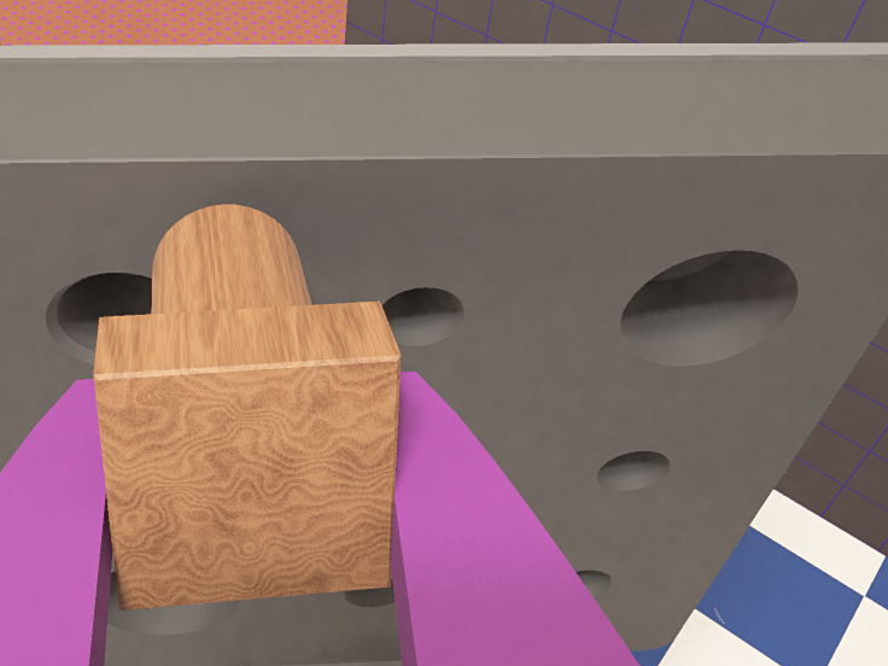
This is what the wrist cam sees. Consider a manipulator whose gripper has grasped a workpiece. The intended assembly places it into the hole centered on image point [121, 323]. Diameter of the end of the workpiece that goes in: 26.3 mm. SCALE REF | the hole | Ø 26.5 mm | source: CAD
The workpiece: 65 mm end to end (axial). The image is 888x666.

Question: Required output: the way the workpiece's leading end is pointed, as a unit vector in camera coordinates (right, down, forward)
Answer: [-0.13, -0.46, 0.88]

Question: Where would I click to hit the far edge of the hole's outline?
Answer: (121, 363)

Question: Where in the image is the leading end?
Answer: (226, 268)

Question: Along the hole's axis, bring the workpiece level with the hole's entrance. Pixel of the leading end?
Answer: (226, 221)

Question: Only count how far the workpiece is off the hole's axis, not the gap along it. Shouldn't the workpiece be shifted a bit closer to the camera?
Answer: No

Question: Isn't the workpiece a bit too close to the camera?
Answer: Yes

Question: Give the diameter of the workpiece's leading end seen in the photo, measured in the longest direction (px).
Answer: 124

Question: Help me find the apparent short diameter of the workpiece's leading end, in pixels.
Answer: 111

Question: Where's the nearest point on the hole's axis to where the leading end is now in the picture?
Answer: (117, 370)

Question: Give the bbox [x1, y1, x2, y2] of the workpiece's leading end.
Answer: [163, 211, 287, 323]

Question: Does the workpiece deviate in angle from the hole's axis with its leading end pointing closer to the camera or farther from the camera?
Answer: Farther

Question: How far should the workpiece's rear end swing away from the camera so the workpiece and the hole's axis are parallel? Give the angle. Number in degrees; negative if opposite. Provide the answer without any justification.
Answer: 21

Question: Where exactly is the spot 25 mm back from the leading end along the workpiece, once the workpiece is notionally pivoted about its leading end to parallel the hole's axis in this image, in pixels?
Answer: (226, 378)

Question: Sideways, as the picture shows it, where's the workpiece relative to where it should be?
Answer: Too far right

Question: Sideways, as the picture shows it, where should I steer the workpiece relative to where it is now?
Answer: Further left

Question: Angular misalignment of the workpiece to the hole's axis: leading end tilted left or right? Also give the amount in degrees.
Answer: 2° left

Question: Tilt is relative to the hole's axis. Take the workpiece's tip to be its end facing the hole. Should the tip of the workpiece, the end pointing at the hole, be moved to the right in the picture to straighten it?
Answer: Yes
